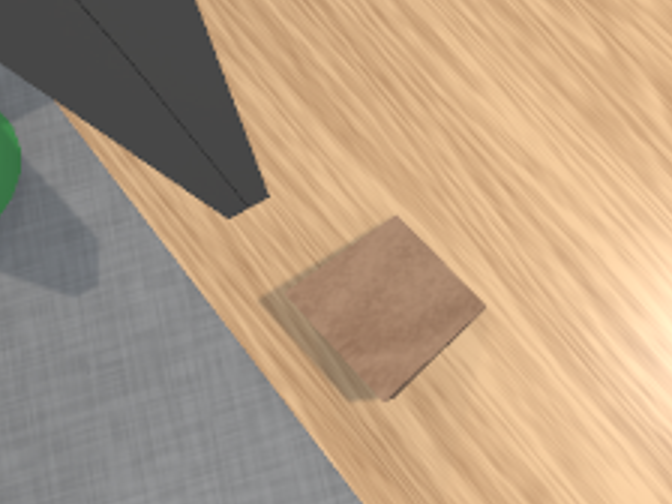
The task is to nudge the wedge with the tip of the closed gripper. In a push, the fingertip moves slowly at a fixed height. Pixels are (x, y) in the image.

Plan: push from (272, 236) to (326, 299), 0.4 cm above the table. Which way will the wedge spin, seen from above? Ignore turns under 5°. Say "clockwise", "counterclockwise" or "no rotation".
counterclockwise
